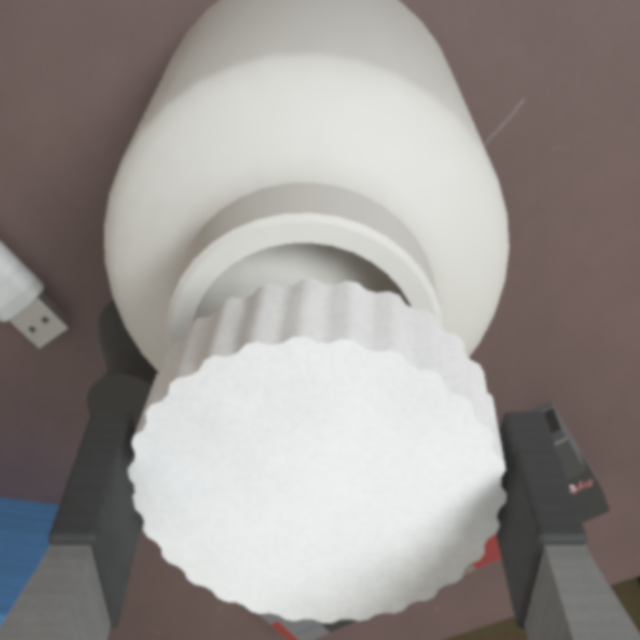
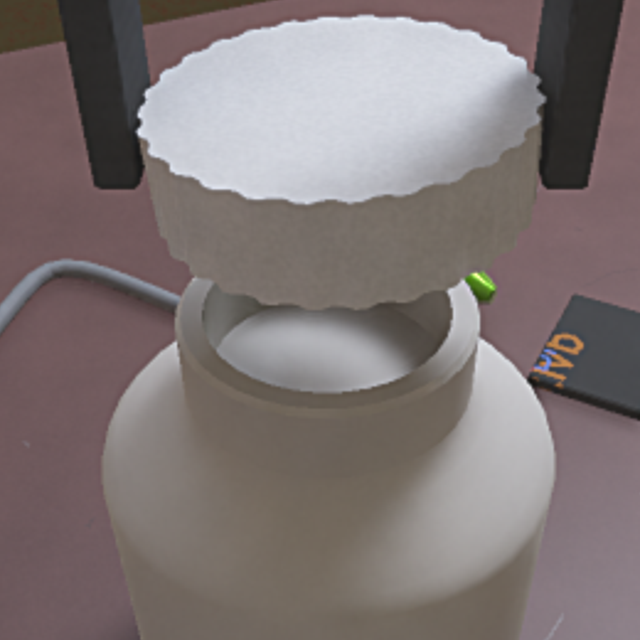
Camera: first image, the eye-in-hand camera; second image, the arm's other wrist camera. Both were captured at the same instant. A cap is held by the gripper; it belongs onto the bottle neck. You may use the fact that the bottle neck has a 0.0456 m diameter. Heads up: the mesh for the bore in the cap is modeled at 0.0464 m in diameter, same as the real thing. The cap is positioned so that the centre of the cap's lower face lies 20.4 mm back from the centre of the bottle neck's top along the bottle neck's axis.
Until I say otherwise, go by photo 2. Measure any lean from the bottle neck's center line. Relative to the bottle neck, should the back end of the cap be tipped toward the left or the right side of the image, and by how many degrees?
Toward the right side, 3 degrees
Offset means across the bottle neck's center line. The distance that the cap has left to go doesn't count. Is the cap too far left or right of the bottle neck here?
right
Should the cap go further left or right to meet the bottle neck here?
left
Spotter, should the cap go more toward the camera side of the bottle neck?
No
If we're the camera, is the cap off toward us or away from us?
toward us
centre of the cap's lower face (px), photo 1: (321, 436)
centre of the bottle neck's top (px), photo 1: (304, 350)
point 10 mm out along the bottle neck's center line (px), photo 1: (304, 385)
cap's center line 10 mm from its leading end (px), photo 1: (317, 480)
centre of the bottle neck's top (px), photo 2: (327, 307)
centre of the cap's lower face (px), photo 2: (345, 194)
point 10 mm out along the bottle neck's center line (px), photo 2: (327, 251)
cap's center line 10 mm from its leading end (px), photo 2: (341, 126)
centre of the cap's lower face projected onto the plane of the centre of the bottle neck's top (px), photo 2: (345, 315)
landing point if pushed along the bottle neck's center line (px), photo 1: (320, 360)
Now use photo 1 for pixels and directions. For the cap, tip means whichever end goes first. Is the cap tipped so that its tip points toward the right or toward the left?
Its tip points toward the right.
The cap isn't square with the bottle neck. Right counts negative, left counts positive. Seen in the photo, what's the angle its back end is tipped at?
3°
